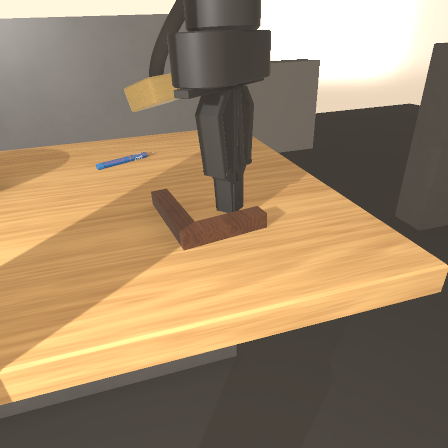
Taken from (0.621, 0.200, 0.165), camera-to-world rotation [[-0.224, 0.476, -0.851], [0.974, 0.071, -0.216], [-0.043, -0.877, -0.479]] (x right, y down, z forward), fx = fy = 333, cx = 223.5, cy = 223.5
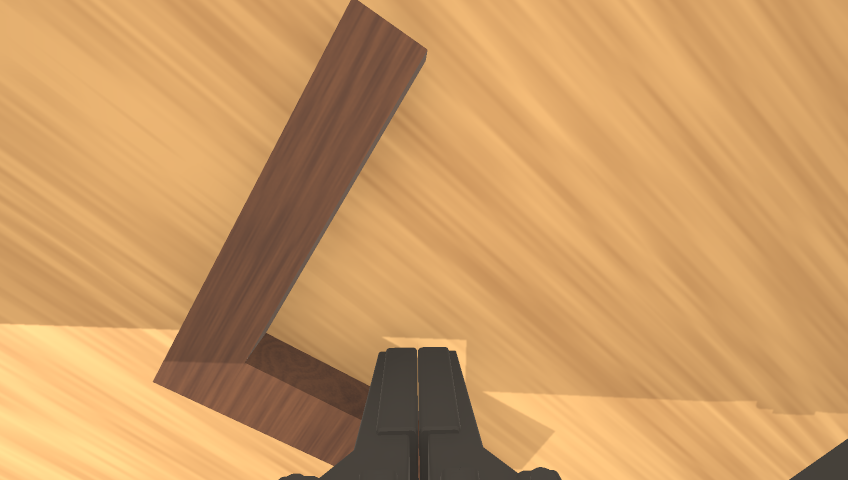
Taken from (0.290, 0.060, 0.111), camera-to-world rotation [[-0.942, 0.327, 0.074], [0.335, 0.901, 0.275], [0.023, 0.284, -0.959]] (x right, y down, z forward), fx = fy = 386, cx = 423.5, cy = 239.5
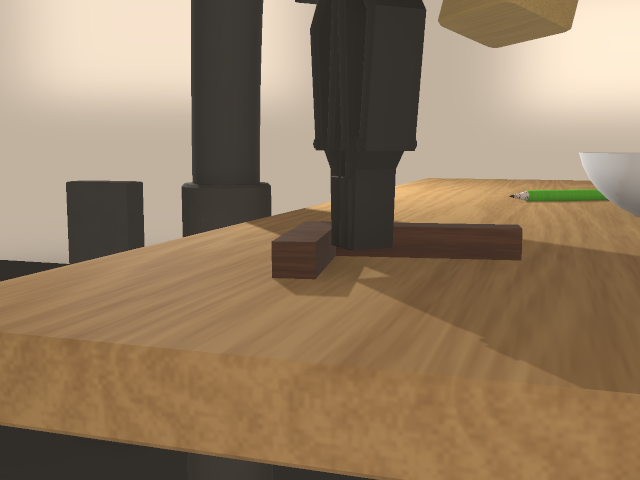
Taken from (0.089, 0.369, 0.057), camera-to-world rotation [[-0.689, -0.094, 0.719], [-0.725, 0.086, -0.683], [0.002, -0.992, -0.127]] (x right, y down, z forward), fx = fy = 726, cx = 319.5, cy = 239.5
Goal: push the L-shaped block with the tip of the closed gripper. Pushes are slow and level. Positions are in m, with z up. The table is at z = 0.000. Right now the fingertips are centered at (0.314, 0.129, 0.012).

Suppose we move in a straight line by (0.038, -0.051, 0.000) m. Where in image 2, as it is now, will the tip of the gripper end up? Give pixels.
(223, 270)

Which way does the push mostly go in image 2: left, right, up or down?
left

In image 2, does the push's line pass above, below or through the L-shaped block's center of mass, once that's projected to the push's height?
Through it

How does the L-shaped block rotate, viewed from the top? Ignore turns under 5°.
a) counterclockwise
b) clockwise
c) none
c
